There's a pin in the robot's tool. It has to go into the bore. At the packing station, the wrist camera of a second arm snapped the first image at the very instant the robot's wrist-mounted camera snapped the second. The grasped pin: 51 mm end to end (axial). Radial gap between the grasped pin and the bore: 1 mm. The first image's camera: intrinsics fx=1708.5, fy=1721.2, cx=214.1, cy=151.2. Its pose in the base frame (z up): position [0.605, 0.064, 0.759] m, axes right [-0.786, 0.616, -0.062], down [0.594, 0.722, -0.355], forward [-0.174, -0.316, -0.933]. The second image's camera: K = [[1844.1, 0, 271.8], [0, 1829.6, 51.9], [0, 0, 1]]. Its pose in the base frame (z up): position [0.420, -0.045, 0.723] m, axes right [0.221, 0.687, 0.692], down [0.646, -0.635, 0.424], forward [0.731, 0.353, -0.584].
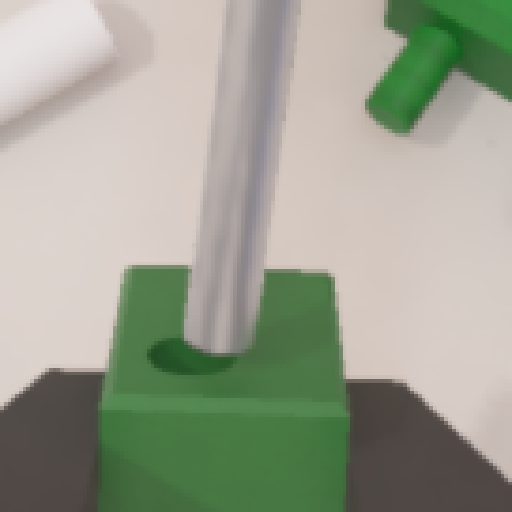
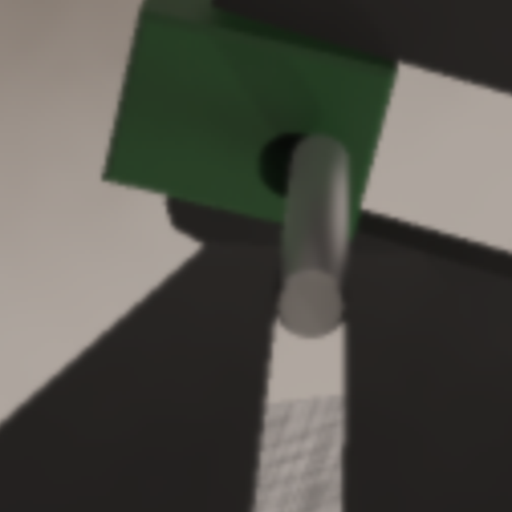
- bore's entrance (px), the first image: (191, 355)
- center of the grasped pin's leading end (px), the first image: (218, 341)
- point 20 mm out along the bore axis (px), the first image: (196, 154)
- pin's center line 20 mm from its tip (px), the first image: (245, 135)
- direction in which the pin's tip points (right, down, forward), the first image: [-0.12, 0.94, 0.32]
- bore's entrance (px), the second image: (292, 166)
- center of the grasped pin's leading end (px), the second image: (319, 160)
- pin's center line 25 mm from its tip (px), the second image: (316, 222)
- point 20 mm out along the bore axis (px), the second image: (285, 229)
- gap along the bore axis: 2.9 mm
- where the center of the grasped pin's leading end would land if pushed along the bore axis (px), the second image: (320, 152)
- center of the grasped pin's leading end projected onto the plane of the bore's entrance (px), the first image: (217, 370)

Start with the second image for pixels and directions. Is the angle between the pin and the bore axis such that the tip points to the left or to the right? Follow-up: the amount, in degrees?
0°

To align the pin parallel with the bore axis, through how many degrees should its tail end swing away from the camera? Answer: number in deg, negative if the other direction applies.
5

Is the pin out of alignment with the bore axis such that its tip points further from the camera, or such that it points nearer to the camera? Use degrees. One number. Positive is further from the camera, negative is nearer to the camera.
5

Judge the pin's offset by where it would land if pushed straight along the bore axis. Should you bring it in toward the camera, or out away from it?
Out away from it

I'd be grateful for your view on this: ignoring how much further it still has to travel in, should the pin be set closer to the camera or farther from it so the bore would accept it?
farther

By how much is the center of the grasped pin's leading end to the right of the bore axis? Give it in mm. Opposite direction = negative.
3.1

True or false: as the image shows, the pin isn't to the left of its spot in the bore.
True

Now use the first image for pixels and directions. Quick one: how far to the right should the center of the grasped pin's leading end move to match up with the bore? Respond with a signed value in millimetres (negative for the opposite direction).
-2.4
